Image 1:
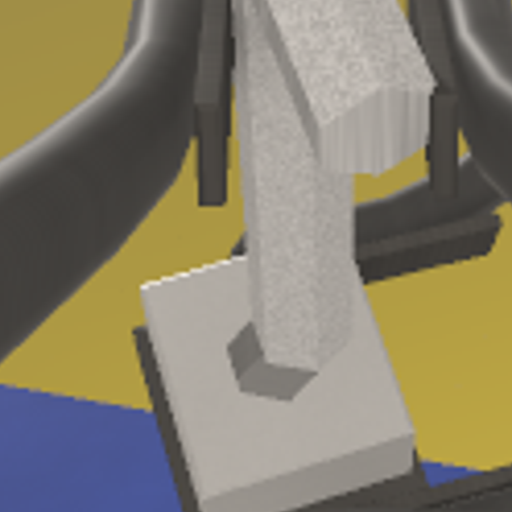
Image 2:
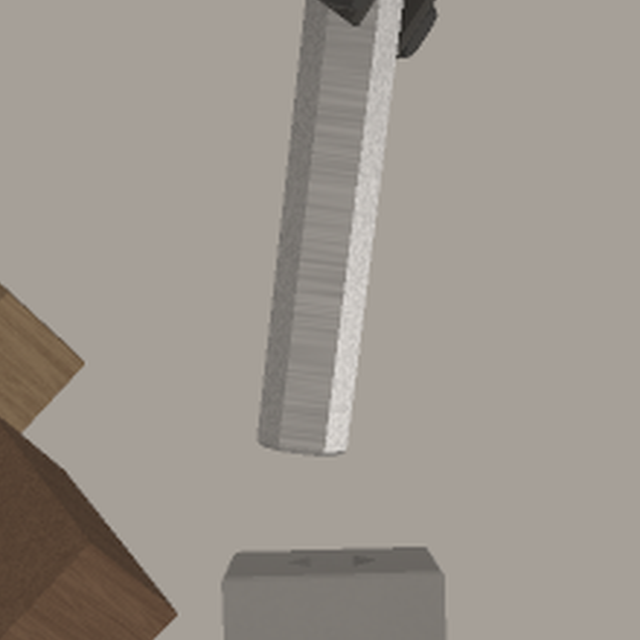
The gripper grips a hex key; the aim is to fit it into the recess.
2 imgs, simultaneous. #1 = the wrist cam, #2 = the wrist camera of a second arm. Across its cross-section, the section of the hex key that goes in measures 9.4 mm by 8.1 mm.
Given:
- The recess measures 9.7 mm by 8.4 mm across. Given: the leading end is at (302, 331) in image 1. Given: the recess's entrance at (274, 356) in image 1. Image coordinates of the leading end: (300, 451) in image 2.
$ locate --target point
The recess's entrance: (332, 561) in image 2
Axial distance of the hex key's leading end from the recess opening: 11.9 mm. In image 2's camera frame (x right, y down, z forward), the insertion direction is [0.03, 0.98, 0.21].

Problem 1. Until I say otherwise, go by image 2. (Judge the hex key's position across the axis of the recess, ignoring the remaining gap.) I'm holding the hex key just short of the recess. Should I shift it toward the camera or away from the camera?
I should shift it away from the camera.
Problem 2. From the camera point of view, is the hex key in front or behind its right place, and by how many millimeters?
In front, 2.0 mm
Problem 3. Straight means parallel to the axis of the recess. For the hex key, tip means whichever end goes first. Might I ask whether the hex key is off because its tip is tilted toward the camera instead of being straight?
No
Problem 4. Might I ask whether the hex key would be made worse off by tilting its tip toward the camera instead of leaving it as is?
No
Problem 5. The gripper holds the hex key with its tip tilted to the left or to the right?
The tip is tilted to the left.
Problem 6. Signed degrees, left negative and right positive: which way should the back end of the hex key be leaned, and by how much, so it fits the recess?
-9°
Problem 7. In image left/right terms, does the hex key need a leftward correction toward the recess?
No
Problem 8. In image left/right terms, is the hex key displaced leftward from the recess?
Yes
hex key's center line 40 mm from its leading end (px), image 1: (291, 60)
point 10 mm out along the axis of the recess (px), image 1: (272, 316)
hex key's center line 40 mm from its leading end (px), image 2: (349, 39)
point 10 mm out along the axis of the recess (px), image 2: (329, 466)
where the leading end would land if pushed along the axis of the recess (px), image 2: (304, 564)
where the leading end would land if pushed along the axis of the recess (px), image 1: (303, 377)
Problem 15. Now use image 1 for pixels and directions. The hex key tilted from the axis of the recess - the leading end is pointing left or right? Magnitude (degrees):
0 deg
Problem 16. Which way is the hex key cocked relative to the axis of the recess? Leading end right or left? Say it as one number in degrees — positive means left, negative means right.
0
